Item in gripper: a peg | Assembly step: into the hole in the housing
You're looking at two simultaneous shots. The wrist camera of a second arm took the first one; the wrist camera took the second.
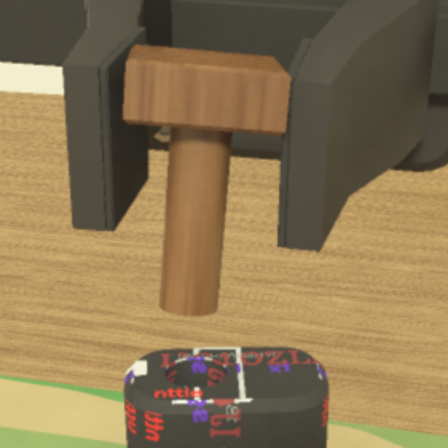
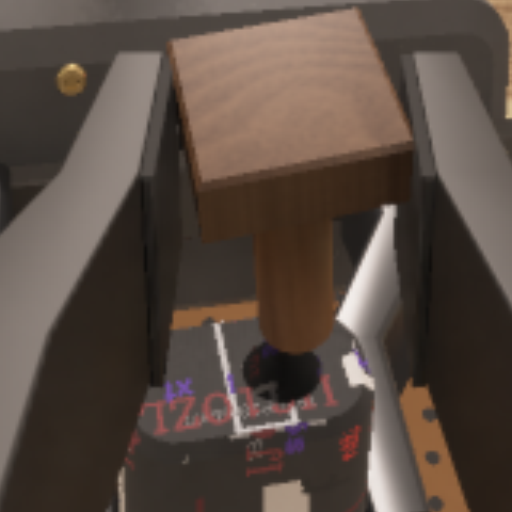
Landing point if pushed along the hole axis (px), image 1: (189, 365)
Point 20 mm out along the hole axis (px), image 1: (193, 225)
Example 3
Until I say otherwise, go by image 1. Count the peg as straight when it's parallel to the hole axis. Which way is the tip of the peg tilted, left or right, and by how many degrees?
Left, 5 degrees
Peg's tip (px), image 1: (188, 306)
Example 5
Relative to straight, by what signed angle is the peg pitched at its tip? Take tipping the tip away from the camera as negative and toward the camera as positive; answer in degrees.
+7°
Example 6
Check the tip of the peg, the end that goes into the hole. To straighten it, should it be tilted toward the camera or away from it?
Away from it
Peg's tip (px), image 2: (296, 319)
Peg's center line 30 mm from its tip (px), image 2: (285, 94)
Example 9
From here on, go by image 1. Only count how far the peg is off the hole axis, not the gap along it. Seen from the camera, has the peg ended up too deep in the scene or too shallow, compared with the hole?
Too deep
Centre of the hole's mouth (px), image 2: (282, 369)
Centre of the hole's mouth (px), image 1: (196, 371)
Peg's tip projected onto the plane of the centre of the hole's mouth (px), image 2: (293, 381)
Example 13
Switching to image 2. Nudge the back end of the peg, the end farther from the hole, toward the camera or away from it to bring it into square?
Away from it
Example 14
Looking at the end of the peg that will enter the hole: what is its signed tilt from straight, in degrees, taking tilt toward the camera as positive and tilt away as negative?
-8°
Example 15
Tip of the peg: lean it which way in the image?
Left
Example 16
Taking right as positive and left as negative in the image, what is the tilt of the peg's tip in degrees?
3°
